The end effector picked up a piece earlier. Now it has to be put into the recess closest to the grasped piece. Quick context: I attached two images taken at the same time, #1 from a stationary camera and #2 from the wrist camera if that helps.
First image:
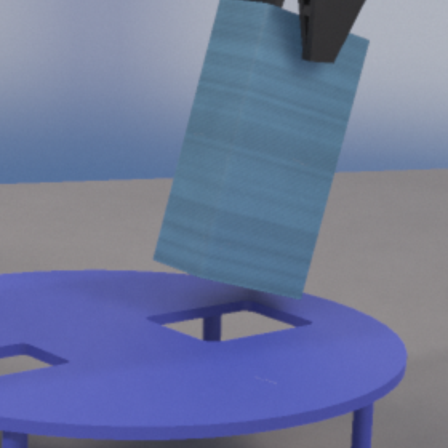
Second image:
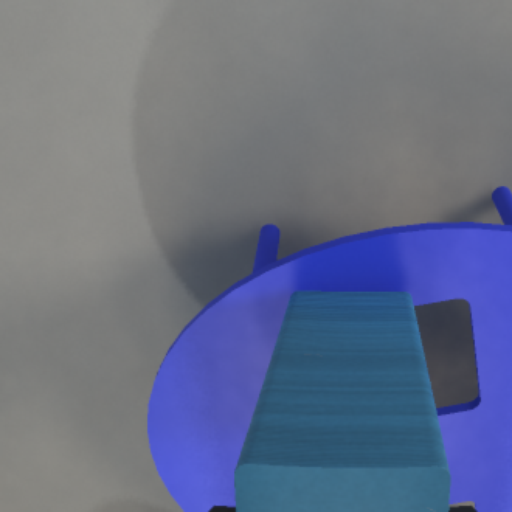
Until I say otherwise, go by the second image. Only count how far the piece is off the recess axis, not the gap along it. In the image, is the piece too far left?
Yes
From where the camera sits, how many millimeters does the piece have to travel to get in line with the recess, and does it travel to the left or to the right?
13.3 mm, to the right
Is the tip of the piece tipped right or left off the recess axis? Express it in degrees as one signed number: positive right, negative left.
0.6
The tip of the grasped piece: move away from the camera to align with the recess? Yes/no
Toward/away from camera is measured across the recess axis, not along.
yes
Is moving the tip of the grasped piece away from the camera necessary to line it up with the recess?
yes
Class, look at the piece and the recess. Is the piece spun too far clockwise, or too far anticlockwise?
clockwise
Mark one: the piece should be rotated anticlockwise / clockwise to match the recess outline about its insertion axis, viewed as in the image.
anticlockwise
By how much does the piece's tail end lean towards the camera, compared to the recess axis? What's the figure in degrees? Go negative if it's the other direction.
15.8
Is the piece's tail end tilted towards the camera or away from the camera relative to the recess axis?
towards
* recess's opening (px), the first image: x=230, y=320
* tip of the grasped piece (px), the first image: x=227, y=279
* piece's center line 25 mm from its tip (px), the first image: x=252, y=183
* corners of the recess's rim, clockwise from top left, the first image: x=141, y=317, x=247, y=299, x=317, y=323, x=210, y=343
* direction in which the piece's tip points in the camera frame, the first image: [-0.27, 0.96, 0.08]
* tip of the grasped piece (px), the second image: x=350, y=361
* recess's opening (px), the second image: x=415, y=366
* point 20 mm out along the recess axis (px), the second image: x=425, y=428
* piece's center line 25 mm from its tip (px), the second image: x=348, y=417
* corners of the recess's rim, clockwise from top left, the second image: x=342, y=316, x=469, y=296, x=481, y=407, x=366, y=426
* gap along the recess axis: 6.3 mm
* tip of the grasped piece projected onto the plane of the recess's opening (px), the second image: x=350, y=343
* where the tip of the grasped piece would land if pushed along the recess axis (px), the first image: x=226, y=303
